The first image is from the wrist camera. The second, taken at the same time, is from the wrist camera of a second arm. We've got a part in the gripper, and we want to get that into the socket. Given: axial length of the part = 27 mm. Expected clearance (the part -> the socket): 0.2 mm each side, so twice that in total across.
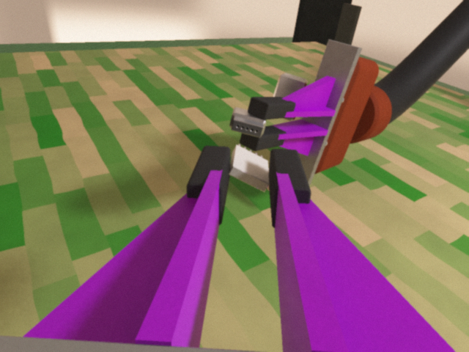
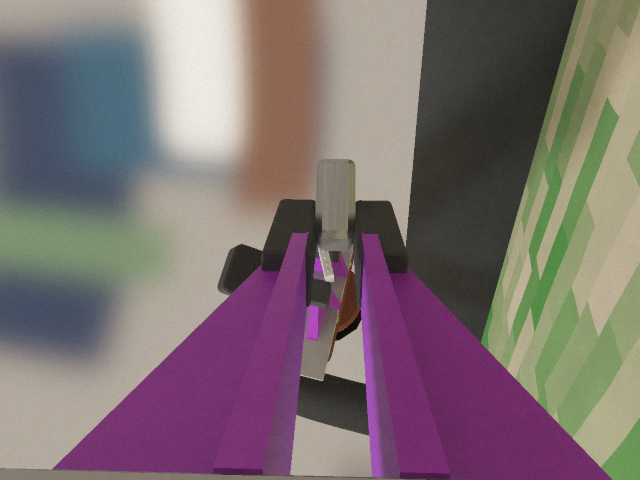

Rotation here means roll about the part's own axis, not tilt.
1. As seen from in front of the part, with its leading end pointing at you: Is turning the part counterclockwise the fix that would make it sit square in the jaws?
No
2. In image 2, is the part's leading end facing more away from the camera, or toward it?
Toward
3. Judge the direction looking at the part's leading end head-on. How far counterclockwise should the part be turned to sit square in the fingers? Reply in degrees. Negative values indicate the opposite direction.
-25.9
